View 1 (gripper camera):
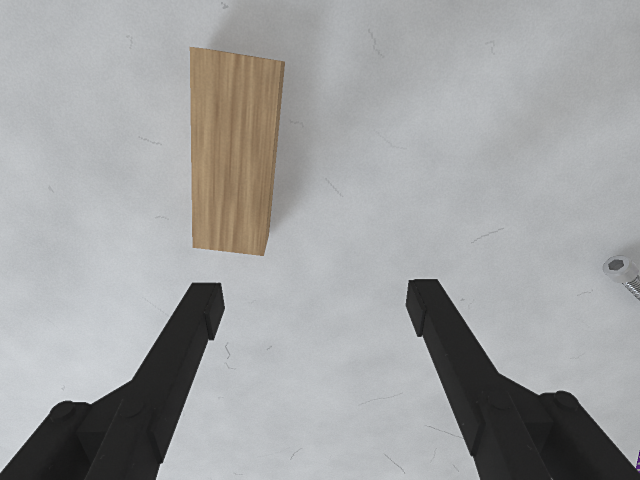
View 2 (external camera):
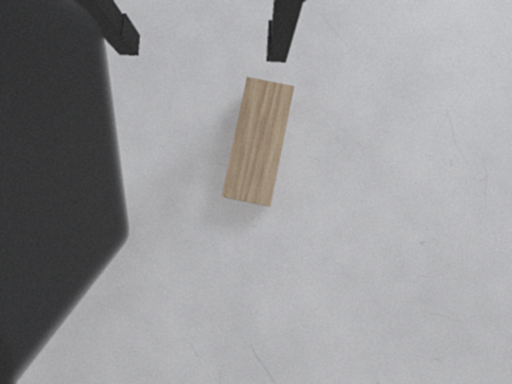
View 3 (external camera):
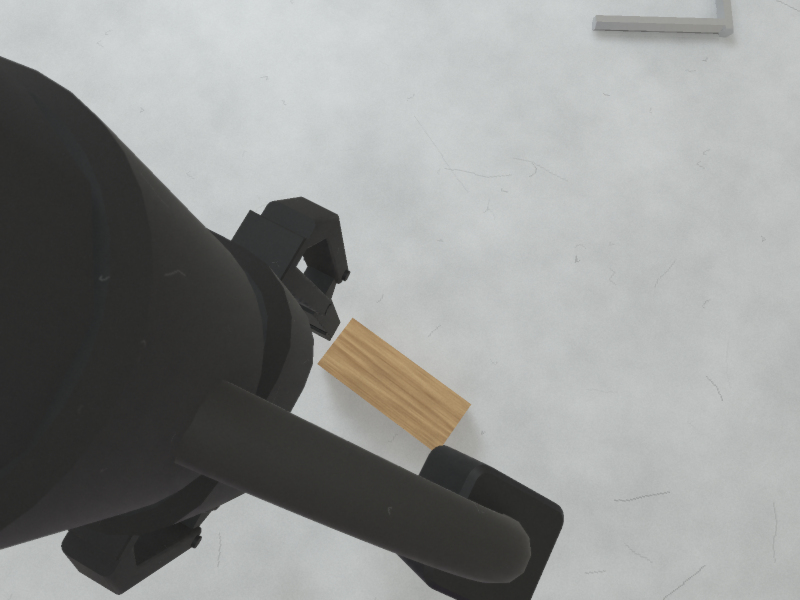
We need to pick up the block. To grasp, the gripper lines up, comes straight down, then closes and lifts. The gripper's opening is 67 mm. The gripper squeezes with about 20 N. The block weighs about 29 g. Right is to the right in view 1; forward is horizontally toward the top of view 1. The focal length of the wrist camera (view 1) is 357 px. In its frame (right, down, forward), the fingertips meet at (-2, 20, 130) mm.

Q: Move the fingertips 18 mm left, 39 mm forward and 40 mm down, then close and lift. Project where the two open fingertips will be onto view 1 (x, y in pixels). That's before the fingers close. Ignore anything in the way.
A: (190, 162) and (352, 160)

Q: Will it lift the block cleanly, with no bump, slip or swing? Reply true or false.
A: true
